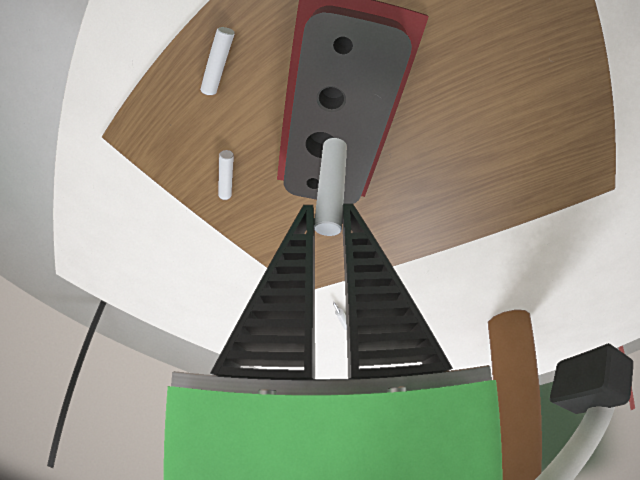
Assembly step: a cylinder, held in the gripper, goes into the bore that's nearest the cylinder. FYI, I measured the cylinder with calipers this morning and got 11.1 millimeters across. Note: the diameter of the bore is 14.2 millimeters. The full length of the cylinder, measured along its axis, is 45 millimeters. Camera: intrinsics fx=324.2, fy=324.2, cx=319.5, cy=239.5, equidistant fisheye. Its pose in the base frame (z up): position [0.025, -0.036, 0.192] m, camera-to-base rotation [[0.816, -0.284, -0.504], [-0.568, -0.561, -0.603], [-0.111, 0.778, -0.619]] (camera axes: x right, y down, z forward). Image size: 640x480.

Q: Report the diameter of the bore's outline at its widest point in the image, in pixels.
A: 26 px

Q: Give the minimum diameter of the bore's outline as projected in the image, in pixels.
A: 22 px

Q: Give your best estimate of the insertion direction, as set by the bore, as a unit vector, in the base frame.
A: [0.00, 0.00, -1.00]

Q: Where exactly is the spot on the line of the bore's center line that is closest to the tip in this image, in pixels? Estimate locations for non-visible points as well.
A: (324, 136)

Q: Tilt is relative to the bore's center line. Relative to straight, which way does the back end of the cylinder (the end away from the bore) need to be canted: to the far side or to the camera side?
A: Camera side

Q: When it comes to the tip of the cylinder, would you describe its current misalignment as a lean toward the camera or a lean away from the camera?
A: Toward

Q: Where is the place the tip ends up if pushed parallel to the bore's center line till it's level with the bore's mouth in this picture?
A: (340, 107)

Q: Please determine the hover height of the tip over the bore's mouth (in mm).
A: 39 mm

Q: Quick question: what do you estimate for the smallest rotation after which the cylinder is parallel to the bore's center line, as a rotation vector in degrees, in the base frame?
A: [-10, 6, 0]

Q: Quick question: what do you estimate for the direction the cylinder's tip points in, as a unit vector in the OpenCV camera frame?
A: [0.09, -0.89, 0.45]

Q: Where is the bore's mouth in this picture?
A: (331, 99)

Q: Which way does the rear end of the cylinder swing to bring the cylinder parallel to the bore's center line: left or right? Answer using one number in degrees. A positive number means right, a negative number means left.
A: -2

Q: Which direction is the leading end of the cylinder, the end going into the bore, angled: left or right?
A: left

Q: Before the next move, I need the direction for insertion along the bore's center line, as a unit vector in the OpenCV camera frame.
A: [0.11, -0.78, 0.62]

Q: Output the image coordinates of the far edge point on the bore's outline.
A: (329, 110)

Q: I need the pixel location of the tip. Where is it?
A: (335, 145)

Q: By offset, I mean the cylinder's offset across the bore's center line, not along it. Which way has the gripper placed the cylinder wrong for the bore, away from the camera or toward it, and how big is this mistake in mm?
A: Away from the camera, 4 mm.

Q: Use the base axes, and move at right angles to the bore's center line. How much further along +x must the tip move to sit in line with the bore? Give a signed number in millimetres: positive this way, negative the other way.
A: -2

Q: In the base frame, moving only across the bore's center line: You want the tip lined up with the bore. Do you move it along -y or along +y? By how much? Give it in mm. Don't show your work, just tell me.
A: +y, 7 mm
